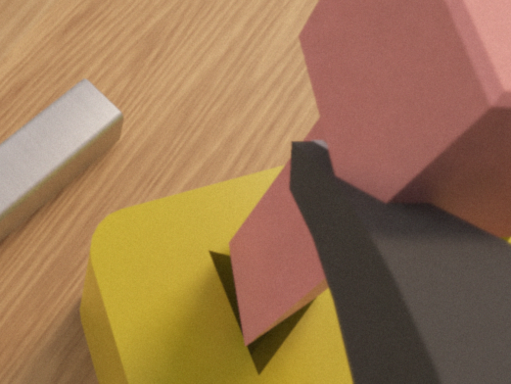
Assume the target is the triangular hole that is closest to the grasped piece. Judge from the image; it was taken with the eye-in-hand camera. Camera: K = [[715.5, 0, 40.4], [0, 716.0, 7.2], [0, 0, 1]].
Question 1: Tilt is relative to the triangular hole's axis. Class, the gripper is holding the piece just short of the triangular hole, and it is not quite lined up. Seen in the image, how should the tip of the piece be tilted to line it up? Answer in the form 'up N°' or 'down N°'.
up 1.6°
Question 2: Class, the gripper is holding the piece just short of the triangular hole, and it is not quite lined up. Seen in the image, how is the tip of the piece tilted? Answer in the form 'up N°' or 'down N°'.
down 1.6°
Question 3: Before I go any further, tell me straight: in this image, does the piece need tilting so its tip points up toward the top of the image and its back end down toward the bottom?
Yes
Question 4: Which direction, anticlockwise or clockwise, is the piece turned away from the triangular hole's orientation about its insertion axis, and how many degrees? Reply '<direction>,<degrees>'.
clockwise,15.1
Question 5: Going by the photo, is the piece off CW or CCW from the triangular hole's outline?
It's off 15.1° CW.
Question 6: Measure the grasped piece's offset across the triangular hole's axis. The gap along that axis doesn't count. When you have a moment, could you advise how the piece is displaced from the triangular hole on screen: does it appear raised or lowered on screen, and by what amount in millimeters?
Raised, 1.1 mm
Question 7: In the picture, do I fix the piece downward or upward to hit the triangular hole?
Fix it downward in the picture.
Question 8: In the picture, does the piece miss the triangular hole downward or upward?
It misses upward in the picture.
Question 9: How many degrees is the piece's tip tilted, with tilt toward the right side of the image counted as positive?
-2.5°
